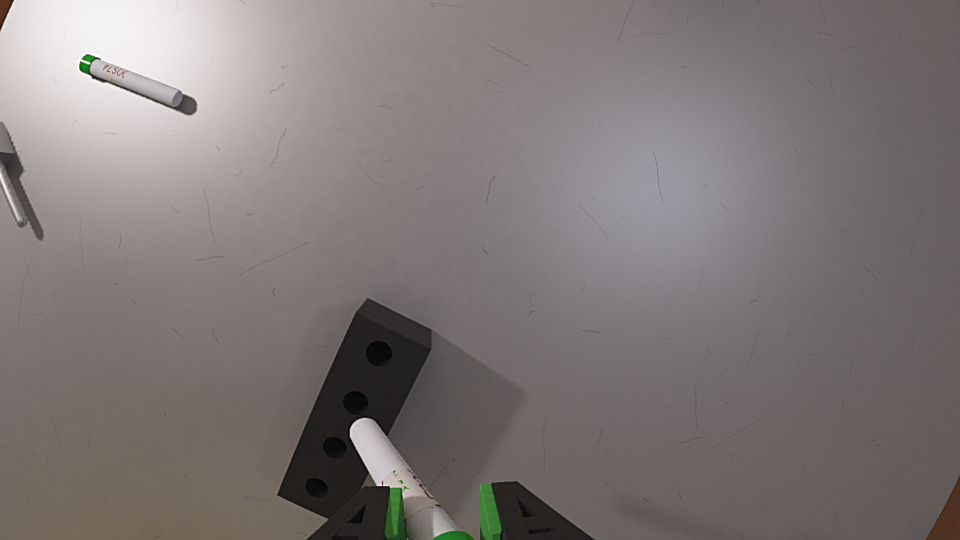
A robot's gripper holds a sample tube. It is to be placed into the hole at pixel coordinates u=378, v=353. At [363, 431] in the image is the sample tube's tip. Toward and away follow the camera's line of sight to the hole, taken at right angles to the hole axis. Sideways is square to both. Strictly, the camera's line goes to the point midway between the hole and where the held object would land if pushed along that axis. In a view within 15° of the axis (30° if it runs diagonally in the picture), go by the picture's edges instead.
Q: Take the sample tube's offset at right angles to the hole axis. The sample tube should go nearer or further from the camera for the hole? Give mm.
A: Nearer, 8.8 mm.
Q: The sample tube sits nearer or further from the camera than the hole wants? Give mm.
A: Further, 8.8 mm.
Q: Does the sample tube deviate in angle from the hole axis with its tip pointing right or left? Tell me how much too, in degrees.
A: Left, 18°
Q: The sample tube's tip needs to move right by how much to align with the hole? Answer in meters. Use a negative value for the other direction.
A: -0.0035
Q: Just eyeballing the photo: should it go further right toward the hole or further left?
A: It should go further left.
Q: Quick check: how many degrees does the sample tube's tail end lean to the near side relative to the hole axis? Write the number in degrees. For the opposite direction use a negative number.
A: 11
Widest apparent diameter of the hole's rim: 27 px
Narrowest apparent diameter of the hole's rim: 25 px
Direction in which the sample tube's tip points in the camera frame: [-0.44, -0.04, 0.90]
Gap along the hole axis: 0.0455 m
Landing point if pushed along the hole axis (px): [380, 378]
